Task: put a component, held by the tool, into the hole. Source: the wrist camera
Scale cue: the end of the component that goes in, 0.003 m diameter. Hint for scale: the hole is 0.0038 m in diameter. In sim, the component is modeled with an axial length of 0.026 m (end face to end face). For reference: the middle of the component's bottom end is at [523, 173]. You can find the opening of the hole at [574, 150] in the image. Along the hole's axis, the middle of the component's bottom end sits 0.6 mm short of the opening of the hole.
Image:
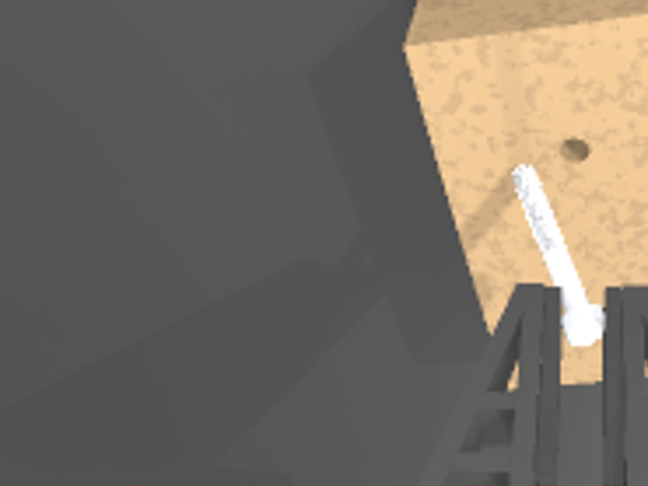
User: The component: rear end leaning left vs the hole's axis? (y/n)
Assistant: no
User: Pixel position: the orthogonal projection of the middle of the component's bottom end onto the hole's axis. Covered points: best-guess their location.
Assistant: [574, 153]
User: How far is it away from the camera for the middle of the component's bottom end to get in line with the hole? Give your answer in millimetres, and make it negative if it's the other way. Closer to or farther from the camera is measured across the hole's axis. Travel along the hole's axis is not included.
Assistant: -3.6
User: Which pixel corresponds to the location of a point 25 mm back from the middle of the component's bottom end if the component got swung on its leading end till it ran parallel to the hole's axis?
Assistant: [510, 312]
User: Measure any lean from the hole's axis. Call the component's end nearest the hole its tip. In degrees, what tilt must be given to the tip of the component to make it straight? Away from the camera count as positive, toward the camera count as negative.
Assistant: +6.7°
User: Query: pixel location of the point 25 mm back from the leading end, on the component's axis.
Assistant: [584, 324]
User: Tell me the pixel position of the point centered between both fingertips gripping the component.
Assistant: [583, 301]
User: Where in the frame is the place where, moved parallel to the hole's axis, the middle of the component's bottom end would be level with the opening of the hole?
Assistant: [523, 170]
